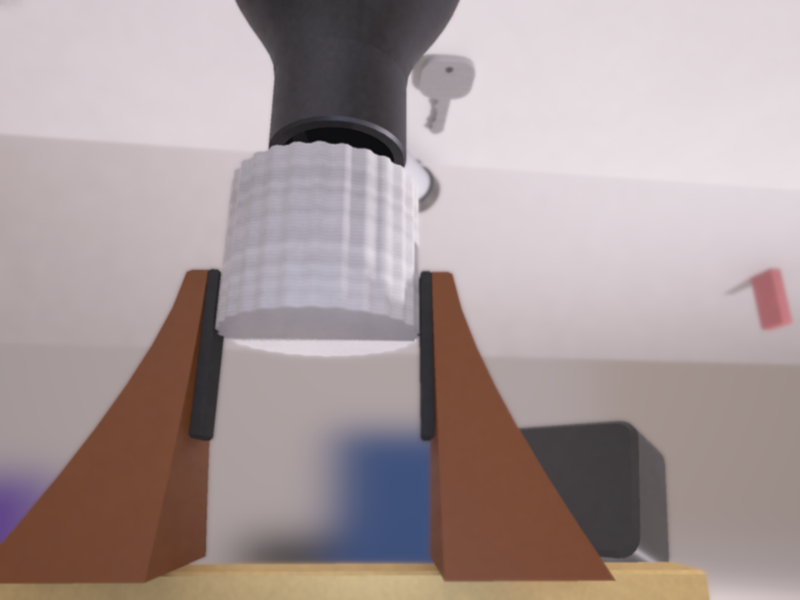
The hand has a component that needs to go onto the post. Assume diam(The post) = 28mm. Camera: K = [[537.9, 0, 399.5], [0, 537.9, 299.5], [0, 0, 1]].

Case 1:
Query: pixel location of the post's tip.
(338,161)

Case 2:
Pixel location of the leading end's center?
(326,195)

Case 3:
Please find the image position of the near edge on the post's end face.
(340,120)

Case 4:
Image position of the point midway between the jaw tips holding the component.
(322,275)

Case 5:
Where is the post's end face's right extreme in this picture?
(403,166)

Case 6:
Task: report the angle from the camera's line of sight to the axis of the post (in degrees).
57.8°

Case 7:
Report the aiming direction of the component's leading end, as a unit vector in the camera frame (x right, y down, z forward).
[0.00, -0.95, 0.31]

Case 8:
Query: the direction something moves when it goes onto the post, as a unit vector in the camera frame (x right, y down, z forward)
[0.00, -0.95, 0.31]

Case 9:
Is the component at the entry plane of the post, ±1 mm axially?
No

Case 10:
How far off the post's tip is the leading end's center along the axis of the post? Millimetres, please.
9.9 mm

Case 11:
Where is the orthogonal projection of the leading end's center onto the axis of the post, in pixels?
(336,204)

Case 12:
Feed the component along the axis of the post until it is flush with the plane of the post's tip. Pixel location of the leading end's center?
(328,150)

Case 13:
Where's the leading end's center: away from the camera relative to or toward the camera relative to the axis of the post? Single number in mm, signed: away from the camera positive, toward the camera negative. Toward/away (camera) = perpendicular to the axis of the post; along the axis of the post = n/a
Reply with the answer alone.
-3.7

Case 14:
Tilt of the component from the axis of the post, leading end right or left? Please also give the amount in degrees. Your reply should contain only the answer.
0.0°
